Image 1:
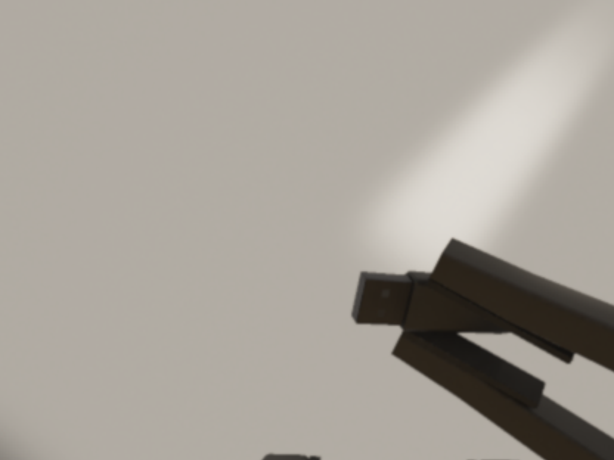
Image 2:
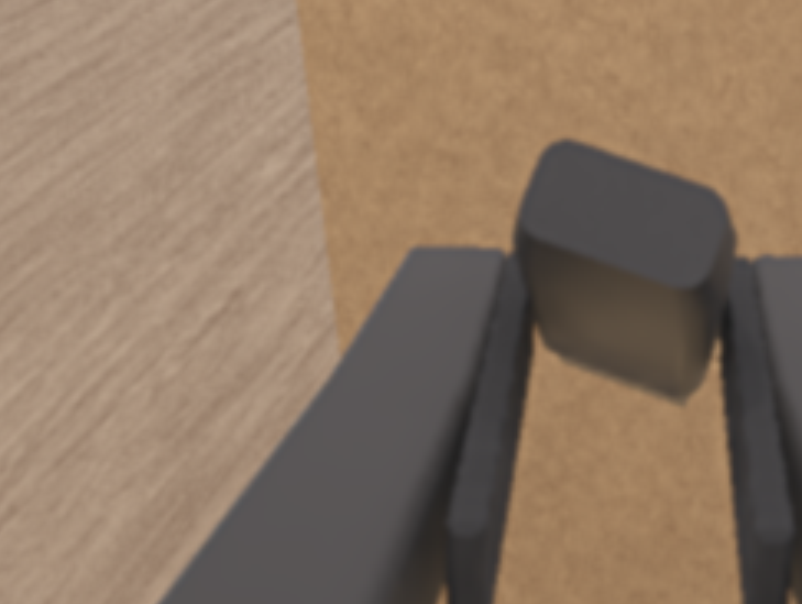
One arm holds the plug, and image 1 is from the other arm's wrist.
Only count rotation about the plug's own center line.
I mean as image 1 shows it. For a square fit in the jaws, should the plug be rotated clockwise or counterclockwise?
Clockwise

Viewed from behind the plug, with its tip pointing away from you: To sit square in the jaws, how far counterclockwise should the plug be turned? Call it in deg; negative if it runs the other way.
19

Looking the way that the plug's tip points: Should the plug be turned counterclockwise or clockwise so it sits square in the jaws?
Counterclockwise

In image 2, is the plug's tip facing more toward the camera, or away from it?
Away

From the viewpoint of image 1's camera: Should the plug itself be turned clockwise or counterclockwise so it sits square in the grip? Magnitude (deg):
19° clockwise
